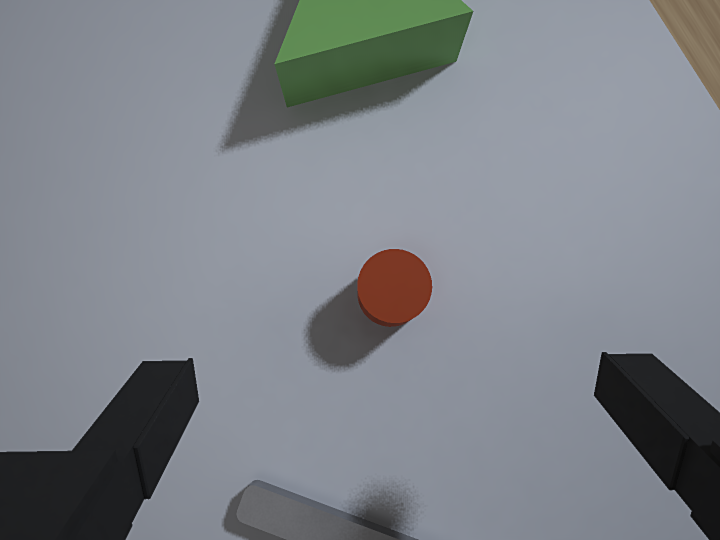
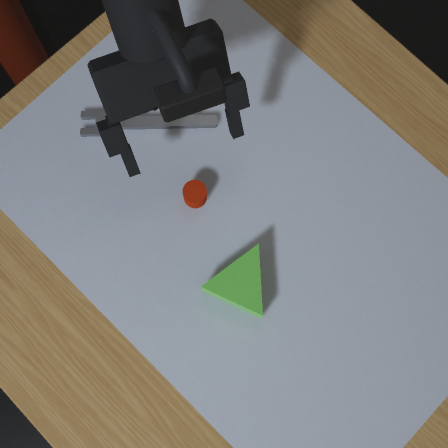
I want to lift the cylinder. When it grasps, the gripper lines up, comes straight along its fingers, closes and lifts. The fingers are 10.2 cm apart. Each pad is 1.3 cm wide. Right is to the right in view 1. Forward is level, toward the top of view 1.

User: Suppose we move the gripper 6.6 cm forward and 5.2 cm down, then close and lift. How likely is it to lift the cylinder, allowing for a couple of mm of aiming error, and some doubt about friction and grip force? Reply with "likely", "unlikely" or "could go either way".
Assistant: unlikely
